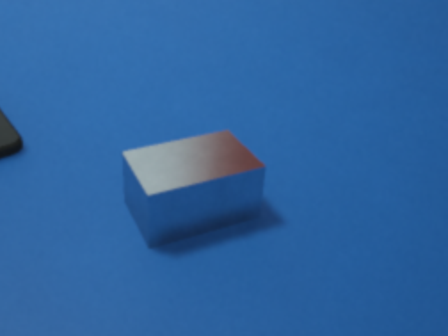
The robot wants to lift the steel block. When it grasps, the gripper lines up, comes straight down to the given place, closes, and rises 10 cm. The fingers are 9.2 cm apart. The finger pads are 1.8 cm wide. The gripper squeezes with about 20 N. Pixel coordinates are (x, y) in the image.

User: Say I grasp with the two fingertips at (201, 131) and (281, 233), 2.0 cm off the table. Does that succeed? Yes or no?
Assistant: Yes
